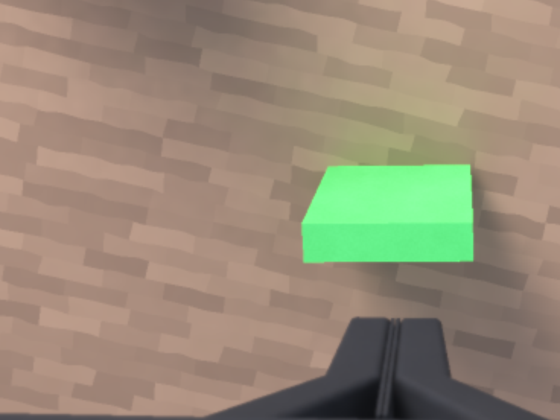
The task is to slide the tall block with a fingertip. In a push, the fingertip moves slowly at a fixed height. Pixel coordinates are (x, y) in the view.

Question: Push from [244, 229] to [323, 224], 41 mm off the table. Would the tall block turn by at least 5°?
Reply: No.
